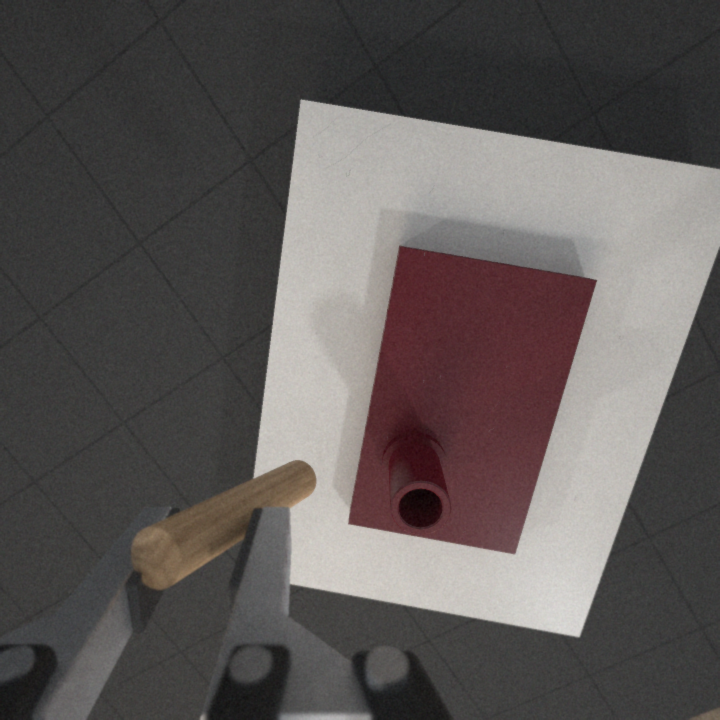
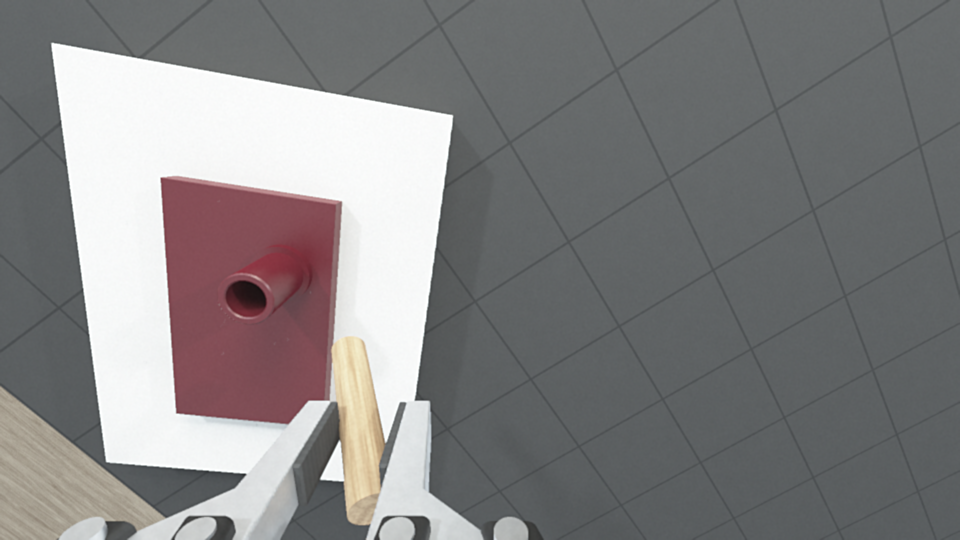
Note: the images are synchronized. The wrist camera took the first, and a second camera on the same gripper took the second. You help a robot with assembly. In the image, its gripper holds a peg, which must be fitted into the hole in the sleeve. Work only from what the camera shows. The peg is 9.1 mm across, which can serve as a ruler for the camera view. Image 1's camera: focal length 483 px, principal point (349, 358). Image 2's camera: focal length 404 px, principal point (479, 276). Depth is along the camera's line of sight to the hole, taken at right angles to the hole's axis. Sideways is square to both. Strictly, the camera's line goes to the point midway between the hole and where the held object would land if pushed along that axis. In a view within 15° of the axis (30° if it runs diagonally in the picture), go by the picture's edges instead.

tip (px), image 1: (298, 479)
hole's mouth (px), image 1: (420, 508)
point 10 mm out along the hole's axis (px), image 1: (424, 532)
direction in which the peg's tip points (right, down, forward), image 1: [0.35, -0.01, 0.94]
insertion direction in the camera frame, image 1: [0.06, -0.26, 0.96]
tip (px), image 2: (349, 349)
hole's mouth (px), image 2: (245, 299)
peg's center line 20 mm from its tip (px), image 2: (357, 402)
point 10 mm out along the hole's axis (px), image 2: (226, 313)
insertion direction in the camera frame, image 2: [-0.06, -0.30, 0.95]
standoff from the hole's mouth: 8.4 mm
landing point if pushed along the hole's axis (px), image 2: (356, 335)
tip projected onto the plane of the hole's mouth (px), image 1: (304, 462)
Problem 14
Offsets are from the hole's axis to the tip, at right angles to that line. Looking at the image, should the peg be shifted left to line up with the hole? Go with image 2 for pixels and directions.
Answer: Yes
